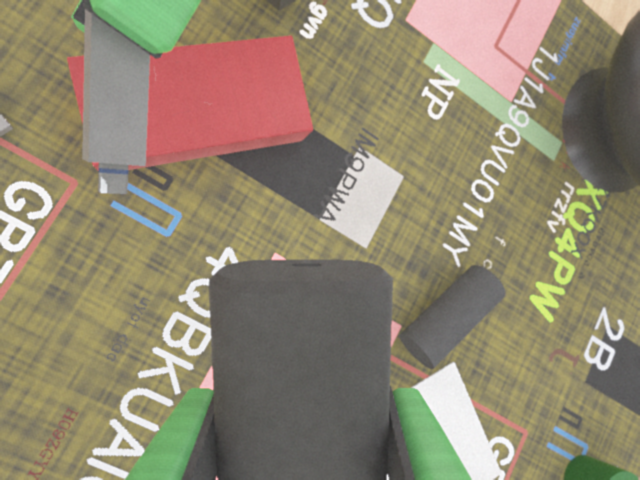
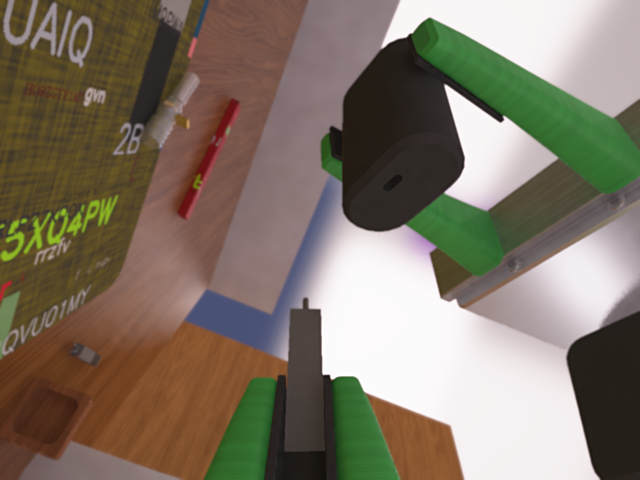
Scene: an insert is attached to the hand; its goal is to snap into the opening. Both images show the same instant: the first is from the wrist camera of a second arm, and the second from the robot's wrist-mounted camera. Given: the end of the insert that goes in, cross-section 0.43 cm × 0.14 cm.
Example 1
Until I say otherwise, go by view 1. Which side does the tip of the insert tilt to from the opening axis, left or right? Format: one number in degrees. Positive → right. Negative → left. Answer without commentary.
-6

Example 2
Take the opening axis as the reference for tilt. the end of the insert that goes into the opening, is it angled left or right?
left

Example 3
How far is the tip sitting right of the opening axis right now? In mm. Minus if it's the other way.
-30.1

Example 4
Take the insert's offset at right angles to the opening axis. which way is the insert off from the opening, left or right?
left

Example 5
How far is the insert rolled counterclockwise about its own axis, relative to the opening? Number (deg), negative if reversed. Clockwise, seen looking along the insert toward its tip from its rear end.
34

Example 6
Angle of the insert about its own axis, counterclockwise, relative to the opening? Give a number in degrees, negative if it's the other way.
34
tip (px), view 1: (112, 192)
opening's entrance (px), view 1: (306, 264)
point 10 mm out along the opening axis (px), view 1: (306, 204)
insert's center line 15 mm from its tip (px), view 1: (115, 96)
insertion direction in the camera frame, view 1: [0.00, 0.98, 0.18]
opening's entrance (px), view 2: (392, 183)
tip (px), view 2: (305, 303)
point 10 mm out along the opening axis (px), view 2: (396, 218)
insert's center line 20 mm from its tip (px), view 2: (305, 383)
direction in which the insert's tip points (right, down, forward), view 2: [-0.02, -0.67, 0.74]
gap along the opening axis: 11.9 mm
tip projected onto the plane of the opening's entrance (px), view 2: (308, 262)
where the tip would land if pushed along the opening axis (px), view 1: (118, 265)
